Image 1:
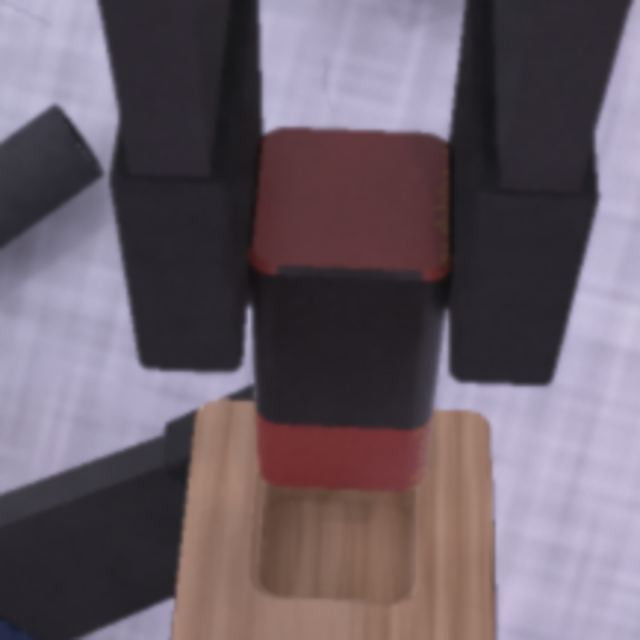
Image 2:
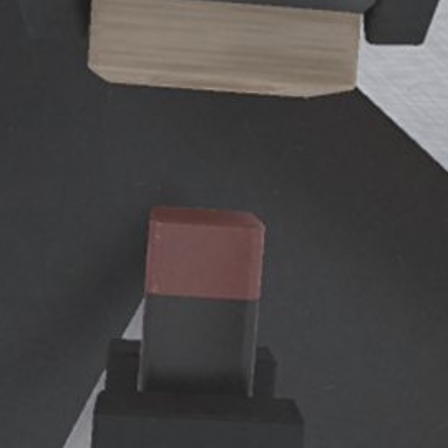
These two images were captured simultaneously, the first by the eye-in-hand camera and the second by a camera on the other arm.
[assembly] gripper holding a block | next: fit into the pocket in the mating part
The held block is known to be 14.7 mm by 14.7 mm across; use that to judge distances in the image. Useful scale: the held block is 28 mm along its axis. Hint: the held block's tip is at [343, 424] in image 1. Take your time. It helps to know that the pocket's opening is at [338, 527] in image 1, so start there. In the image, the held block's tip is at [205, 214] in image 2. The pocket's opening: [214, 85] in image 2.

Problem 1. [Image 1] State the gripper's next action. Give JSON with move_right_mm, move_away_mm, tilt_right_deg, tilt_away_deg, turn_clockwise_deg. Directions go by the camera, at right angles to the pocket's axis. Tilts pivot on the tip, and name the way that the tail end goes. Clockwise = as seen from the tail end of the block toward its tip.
{"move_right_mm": 0.0, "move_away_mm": 0.0, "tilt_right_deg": 0, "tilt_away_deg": 0, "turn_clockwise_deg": 0}
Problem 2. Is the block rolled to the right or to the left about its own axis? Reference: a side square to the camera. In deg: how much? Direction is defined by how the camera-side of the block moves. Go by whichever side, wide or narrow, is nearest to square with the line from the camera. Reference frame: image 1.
0 deg
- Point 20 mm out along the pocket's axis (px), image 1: [344, 406]
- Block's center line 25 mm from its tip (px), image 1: [352, 222]
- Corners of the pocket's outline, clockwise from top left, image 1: [266, 459], [417, 466], [416, 598], [255, 591]
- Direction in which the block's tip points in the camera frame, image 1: [-0.01, 0.50, 0.87]
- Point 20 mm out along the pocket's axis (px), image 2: [204, 233]
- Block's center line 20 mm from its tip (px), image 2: [194, 361]
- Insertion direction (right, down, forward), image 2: [0.07, -1.00, -0.03]
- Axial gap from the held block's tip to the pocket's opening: 17 mm
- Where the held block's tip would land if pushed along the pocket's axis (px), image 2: [214, 85]
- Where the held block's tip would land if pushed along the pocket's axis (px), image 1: [338, 527]
